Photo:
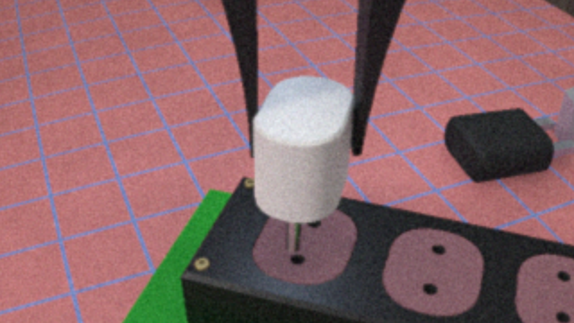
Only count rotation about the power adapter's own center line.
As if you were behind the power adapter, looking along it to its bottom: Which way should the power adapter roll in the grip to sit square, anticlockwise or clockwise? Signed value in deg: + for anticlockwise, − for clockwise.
19
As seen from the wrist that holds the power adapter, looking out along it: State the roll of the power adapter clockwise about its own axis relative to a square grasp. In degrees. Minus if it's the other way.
19
